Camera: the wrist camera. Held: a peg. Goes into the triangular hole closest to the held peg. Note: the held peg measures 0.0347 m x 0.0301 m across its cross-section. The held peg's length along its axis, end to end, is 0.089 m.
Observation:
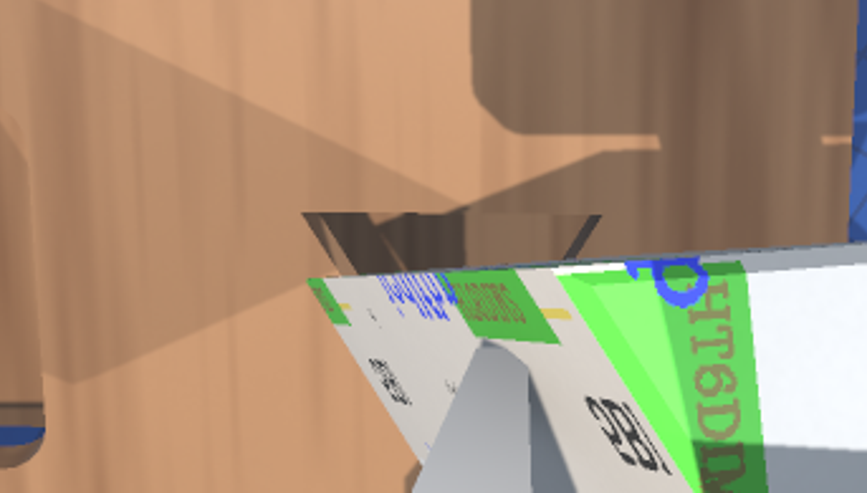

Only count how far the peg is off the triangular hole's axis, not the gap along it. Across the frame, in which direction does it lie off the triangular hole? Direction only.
right
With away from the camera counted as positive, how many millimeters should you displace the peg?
1 mm
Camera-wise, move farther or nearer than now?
Farther
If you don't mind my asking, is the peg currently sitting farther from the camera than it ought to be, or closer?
closer
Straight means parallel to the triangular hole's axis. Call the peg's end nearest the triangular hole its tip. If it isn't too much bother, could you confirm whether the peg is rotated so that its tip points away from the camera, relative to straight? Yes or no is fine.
Yes
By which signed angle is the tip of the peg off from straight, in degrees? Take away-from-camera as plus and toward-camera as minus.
+28°
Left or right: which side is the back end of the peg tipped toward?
Right
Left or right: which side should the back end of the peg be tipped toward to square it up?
Left
